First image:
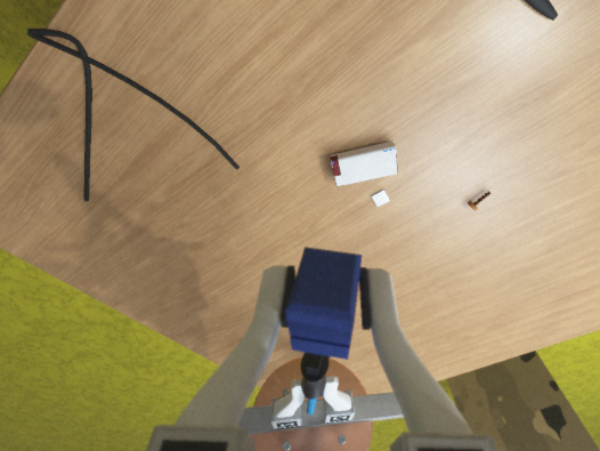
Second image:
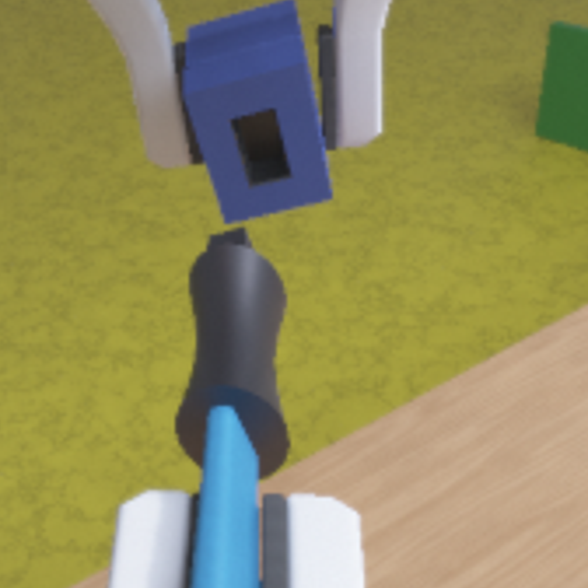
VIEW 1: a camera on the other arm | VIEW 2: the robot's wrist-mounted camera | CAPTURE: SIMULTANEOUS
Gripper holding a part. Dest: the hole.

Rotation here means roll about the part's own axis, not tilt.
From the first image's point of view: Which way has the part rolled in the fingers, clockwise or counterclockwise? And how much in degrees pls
20 degrees clockwise
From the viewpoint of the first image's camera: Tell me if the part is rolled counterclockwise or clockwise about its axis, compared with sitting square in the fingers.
Clockwise
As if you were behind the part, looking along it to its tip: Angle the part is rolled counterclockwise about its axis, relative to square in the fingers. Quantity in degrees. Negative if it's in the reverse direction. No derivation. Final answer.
20
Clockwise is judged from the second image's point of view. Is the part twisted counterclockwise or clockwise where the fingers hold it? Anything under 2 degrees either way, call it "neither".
Counterclockwise
